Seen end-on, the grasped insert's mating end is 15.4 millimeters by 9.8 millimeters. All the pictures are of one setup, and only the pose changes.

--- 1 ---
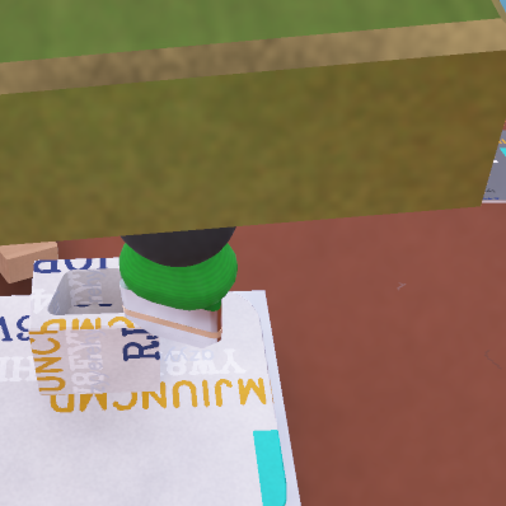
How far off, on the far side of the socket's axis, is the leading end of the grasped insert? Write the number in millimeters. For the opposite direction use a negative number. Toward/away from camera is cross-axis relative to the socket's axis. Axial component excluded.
-17
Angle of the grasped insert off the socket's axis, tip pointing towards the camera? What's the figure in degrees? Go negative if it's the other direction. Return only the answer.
-2.4

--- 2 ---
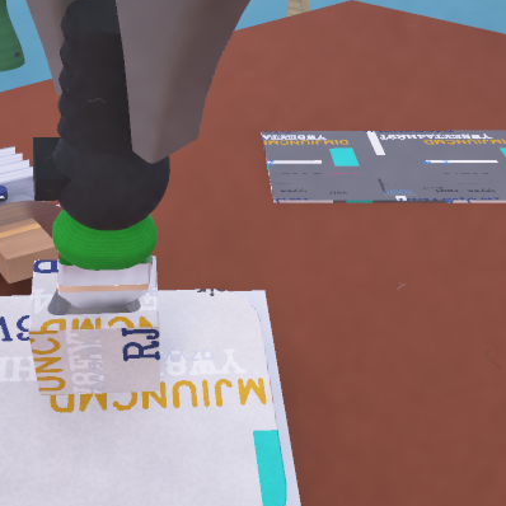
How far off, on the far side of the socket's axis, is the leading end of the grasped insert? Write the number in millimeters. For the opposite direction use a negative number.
-2
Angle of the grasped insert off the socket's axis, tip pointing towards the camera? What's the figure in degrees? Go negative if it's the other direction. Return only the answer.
0.1

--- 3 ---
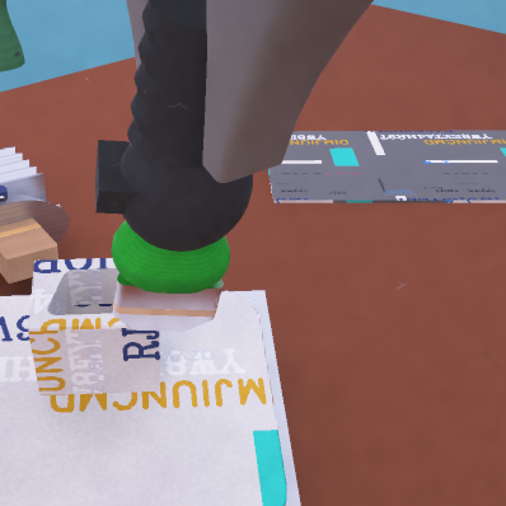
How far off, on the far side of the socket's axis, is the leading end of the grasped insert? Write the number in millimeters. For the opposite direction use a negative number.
-15
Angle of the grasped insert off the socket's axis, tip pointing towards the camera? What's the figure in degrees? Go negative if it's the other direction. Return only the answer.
-1.8

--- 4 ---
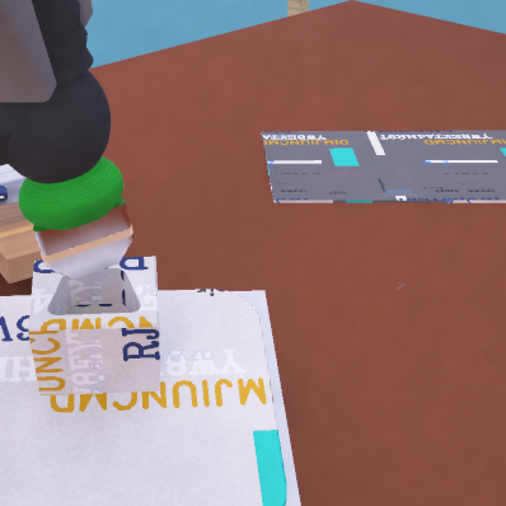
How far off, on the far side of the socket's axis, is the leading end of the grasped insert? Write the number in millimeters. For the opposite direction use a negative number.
0
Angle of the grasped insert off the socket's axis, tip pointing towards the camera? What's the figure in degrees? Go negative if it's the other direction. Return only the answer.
7.5

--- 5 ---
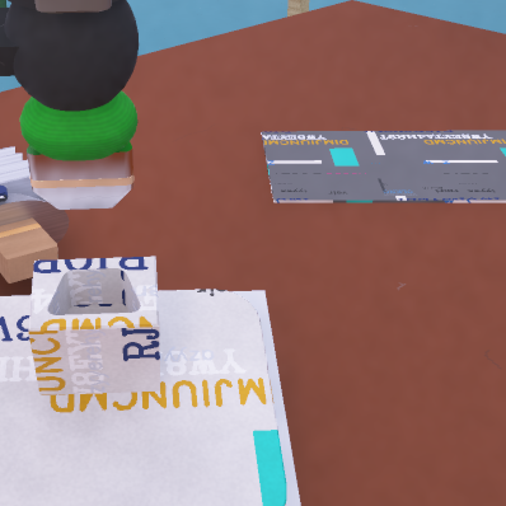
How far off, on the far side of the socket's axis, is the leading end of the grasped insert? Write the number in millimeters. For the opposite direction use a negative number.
0
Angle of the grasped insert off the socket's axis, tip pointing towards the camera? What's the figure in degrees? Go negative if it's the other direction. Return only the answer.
0.0

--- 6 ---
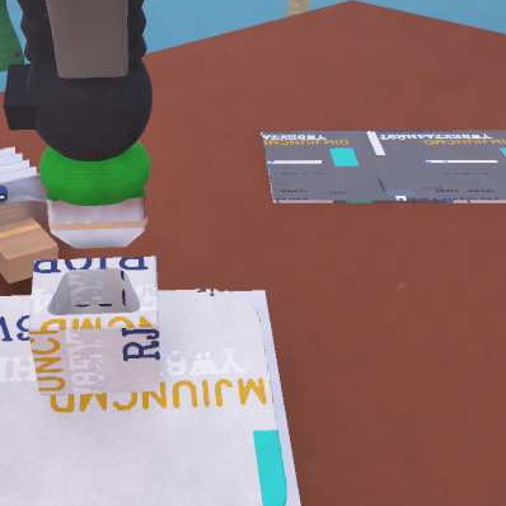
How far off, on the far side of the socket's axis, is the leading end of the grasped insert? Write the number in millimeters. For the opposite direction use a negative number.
1
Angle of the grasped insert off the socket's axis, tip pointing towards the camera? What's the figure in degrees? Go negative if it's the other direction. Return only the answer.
-0.7

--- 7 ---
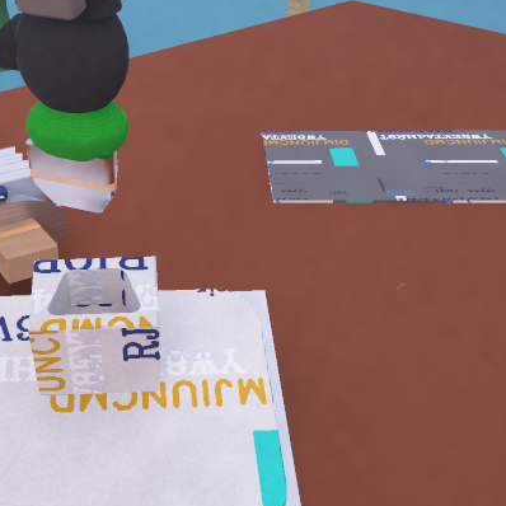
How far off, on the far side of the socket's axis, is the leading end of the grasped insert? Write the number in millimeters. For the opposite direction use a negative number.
11
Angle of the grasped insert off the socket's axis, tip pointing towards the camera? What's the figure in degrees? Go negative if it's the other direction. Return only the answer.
6.2
